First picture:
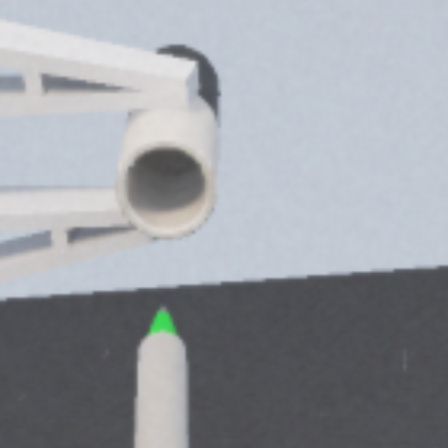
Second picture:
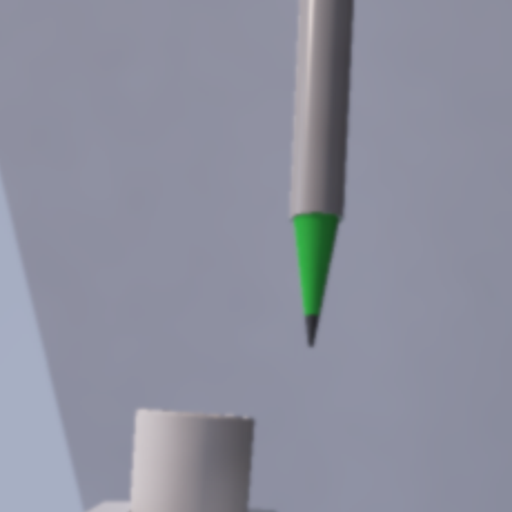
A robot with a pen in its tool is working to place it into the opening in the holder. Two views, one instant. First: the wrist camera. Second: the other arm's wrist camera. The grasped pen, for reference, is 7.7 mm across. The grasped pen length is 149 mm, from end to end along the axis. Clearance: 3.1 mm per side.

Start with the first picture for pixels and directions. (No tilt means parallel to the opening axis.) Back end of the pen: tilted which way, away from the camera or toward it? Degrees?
Toward the camera, 2°
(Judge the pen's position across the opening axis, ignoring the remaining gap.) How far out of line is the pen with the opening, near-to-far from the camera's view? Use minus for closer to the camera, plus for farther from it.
+16 mm
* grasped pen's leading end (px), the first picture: (163, 306)
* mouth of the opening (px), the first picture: (166, 190)
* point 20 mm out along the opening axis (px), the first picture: (161, 238)
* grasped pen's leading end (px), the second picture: (310, 347)
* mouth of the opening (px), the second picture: (196, 413)
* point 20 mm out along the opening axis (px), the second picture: (205, 275)
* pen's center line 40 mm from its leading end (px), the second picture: (323, 63)
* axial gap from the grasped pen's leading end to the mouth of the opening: 11 mm
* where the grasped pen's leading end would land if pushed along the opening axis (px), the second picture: (304, 421)
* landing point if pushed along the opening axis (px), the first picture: (165, 280)
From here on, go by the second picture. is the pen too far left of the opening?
no
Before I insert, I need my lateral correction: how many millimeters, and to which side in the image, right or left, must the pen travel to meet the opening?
16 mm, left
